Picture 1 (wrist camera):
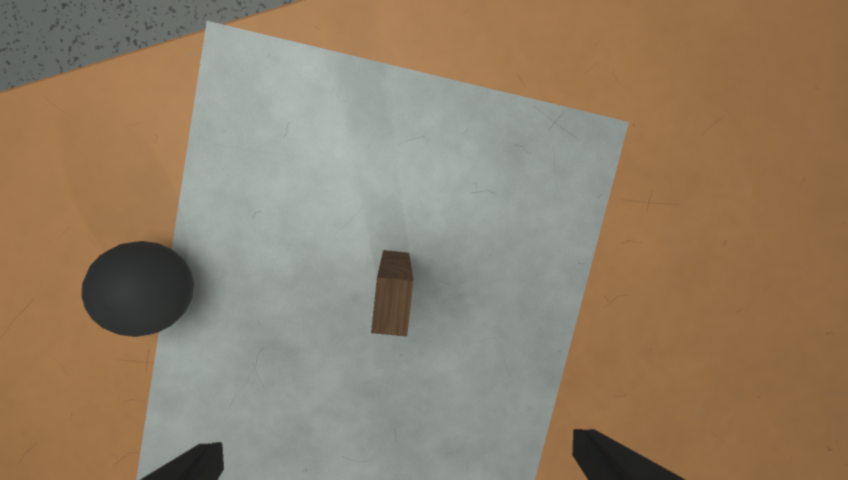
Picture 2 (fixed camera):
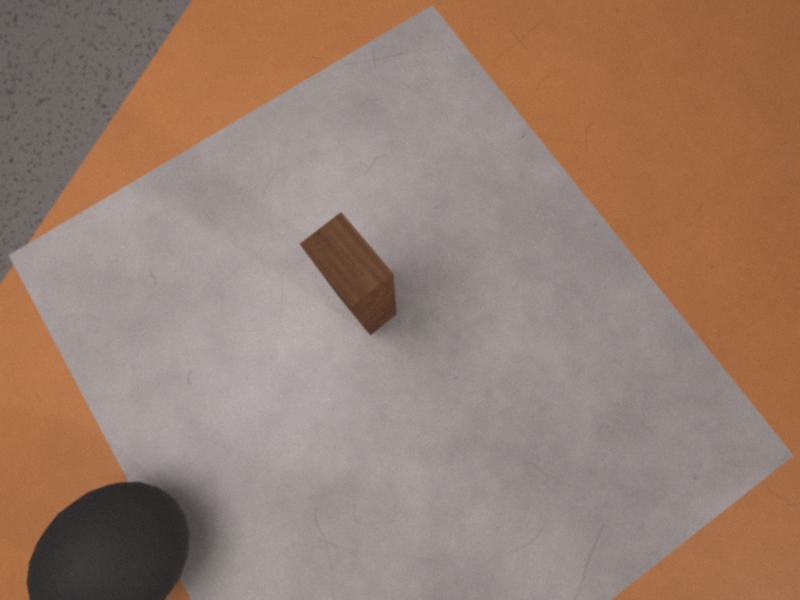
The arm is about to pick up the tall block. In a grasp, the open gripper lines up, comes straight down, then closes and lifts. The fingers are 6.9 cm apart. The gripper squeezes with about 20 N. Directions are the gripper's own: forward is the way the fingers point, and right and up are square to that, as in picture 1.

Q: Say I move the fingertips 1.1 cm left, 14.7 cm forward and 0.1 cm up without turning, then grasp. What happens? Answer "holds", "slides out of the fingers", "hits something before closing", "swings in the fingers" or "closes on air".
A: holds

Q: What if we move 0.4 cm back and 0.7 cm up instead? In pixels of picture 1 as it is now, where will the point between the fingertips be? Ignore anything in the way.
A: (401, 427)

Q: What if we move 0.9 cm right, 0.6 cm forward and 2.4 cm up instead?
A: (441, 319)
